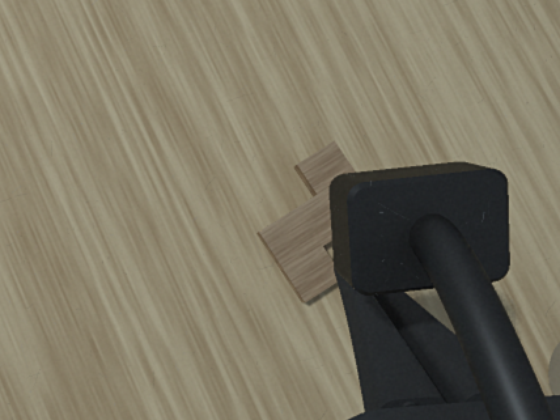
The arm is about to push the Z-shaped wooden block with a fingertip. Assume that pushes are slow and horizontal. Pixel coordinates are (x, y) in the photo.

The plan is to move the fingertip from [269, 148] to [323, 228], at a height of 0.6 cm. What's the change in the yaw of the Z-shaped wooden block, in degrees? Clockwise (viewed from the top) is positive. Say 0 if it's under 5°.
0
